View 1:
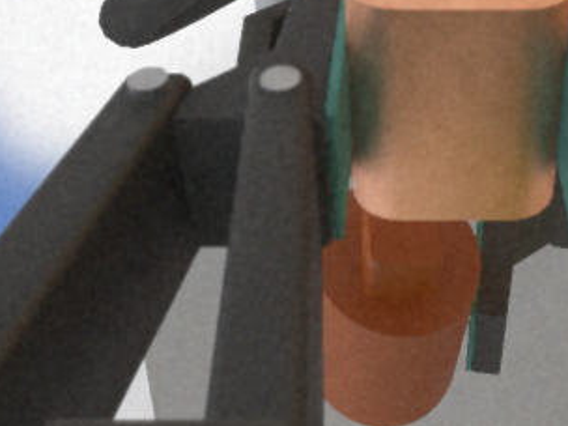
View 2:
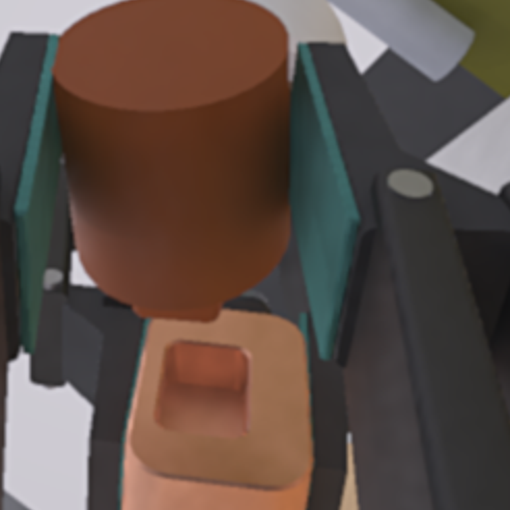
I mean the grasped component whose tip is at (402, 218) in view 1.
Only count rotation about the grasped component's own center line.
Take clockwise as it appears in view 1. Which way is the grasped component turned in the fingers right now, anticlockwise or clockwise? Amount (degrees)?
12 degrees anticlockwise
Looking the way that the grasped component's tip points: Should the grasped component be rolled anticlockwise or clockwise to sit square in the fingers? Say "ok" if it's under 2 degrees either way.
anticlockwise
